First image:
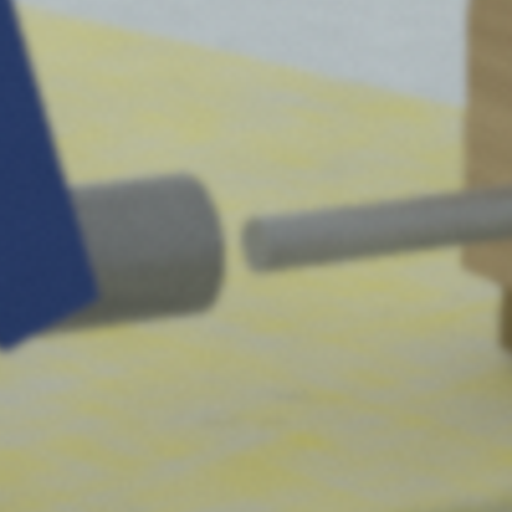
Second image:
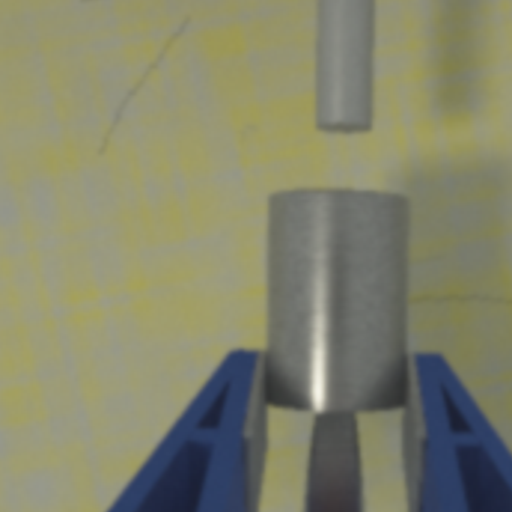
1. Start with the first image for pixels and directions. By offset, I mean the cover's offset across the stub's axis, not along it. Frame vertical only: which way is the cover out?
Toward the top

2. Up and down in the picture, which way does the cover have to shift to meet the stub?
Down

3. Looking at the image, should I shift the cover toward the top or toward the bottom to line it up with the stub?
Shift it toward the bottom of the image.
